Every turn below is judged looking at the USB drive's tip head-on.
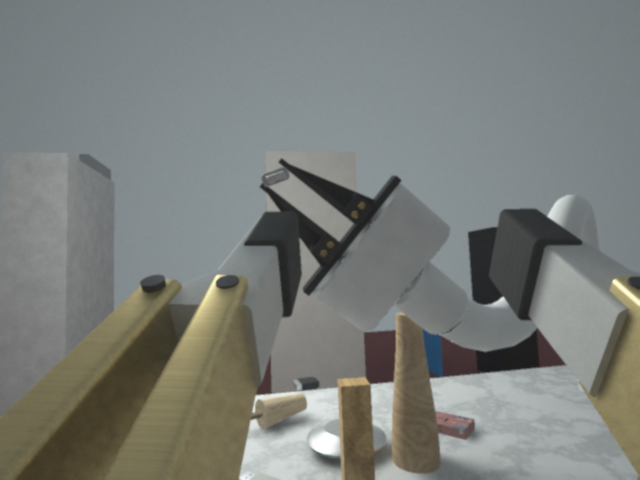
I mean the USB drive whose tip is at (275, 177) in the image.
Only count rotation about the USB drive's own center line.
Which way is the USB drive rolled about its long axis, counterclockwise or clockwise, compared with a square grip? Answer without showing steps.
Clockwise
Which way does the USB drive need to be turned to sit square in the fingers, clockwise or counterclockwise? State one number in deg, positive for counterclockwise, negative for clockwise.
32
